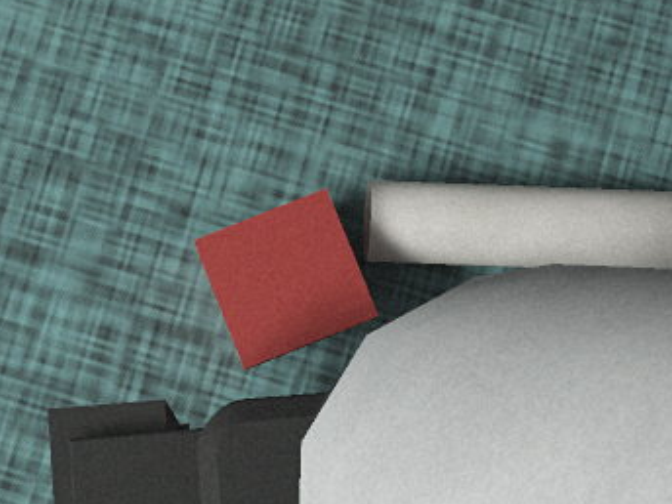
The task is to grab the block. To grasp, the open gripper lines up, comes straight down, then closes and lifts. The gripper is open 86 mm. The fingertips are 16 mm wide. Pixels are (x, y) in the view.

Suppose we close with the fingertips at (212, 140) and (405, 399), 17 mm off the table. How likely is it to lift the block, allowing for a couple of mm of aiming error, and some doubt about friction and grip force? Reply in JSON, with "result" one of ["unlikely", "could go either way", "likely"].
{"result": "likely"}
